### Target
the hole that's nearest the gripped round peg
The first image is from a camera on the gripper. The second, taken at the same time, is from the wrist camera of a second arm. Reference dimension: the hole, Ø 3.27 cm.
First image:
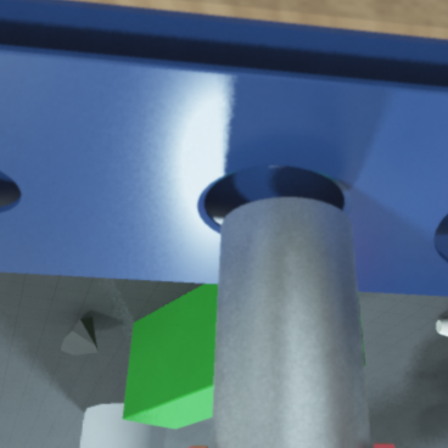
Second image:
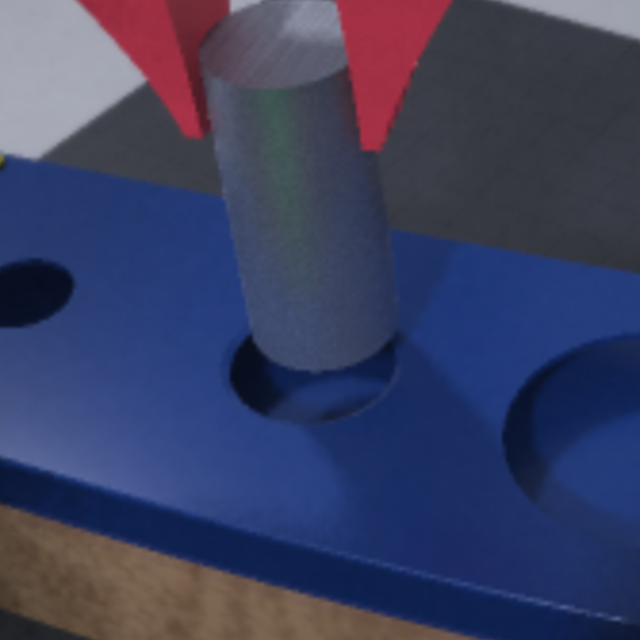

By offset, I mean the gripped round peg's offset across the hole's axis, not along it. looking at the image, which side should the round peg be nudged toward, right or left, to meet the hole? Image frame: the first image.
left

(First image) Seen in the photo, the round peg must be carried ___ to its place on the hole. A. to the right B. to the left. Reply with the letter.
B

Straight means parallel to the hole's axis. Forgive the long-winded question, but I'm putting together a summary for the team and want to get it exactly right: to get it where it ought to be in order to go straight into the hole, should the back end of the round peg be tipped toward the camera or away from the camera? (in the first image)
Toward

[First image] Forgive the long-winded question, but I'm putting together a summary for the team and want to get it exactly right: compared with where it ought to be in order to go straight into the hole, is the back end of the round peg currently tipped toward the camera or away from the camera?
Away

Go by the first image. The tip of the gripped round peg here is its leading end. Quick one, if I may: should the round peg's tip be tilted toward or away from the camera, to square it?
Away

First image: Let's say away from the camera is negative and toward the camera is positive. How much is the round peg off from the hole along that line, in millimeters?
+3.8 mm
